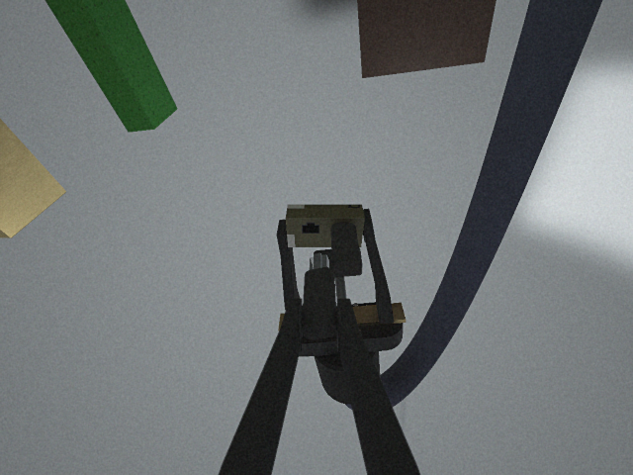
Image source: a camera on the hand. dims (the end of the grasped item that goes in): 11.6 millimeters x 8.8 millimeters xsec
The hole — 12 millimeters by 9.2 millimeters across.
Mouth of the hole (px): (310, 229)
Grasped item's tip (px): (319, 259)
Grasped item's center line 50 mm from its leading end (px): (319, 321)
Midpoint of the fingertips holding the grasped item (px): (319, 314)
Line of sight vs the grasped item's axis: 41 degrees
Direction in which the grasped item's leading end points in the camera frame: [0.01, -0.61, 0.79]
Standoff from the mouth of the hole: 30 mm
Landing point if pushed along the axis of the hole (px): (319, 231)
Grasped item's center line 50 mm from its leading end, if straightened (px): (319, 323)

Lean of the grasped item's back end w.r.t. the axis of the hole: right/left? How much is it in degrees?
0 degrees

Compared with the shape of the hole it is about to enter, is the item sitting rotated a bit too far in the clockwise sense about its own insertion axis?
No

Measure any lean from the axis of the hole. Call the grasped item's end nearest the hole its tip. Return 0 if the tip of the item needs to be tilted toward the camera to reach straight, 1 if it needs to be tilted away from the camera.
0

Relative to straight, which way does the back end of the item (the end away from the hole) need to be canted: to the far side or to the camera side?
Far side

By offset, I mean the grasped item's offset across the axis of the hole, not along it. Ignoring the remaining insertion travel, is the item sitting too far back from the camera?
Yes.

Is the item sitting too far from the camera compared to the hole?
Yes

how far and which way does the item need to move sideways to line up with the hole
7 mm left
